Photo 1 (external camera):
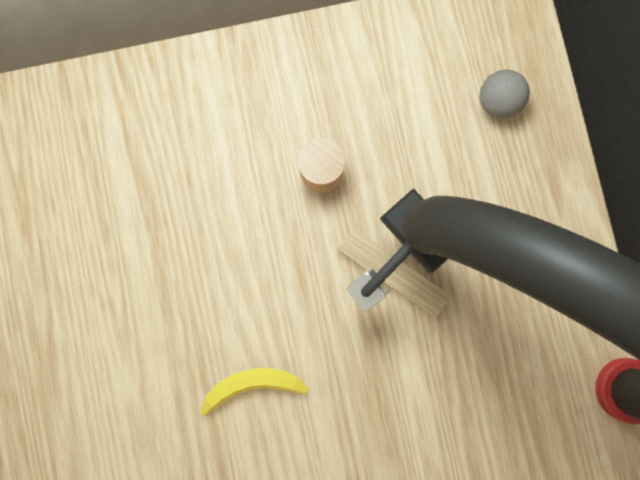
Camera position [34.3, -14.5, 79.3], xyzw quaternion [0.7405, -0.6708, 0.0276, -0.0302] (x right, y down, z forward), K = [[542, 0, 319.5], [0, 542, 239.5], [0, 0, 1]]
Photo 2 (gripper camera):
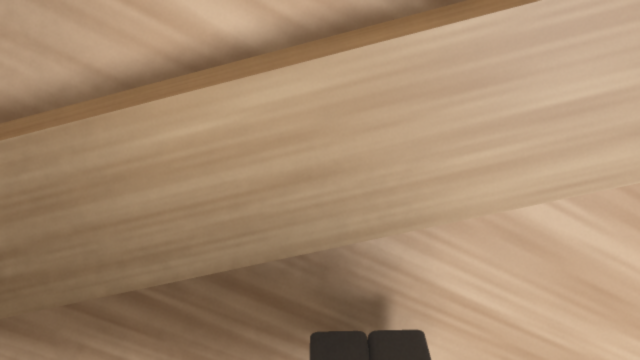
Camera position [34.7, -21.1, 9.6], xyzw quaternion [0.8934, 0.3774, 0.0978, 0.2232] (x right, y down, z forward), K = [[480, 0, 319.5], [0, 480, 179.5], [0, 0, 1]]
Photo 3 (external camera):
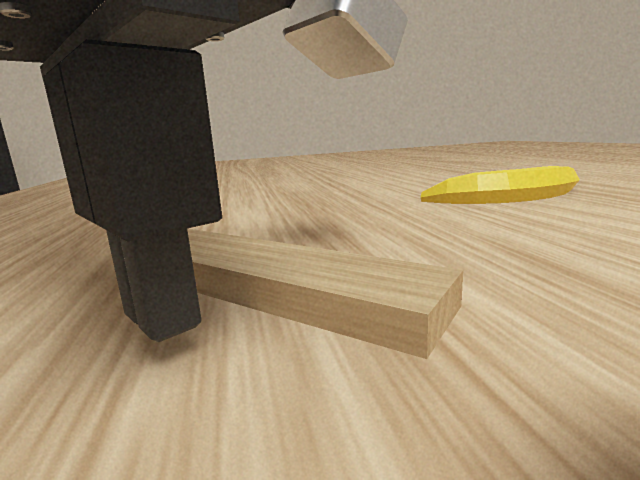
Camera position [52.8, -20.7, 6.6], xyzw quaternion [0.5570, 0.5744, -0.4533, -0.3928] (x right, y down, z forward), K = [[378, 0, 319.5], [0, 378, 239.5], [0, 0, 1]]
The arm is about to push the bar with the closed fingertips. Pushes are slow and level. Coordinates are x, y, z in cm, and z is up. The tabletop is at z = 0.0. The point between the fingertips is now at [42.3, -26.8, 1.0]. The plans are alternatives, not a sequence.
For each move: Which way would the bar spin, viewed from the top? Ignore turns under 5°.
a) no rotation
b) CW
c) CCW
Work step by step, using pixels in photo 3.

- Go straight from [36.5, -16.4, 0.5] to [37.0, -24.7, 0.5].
Center of mass: [255, 269]
Path: [448, 266] to [264, 274]
The line of the push goes through the center of mass.
The fingertip meets that side 57° from head-on, so it slides along it, and the force ends up left of the center of mass.
That turns it clockwise.
Answer: b

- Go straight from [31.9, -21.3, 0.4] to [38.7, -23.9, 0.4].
Center of mass: [255, 269]
Path: [339, 240] to [274, 289]
Looking along the push, its line passes 1.7 cm left of the center of mass.
Pushing on the left turns it clockwise.
Answer: b

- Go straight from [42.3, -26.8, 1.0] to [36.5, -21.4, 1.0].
Center of mass: [255, 269]
Path: [162, 321] to [335, 258]
Looking along the push, its line passes 2.3 cm right of the center of mass.
Pushing on the right turns it counterclockwise.
Answer: c

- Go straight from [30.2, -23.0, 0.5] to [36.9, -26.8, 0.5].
Center of mass: [255, 269]
Path: [313, 233] to [218, 275]
Looking along the push, its line passes 1.6 cm right of the center of mass.
Pushing on the right turns it counterclockwise.
Answer: c

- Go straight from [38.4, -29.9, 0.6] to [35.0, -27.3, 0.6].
Center of mass: [255, 269]
Path: [136, 287] to [220, 259]
Looking along the push, its line passes 3.0 cm left of the center of mass.
Pushing on the left turns it clockwise.
Answer: b

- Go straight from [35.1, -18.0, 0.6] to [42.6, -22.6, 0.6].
Center of mass: [255, 269]
Path: [406, 254] to [291, 338]
Looking along the push, its line passes 5.0 cm left of the center of mass.
Pushing on the left turns it clockwise.
Answer: b
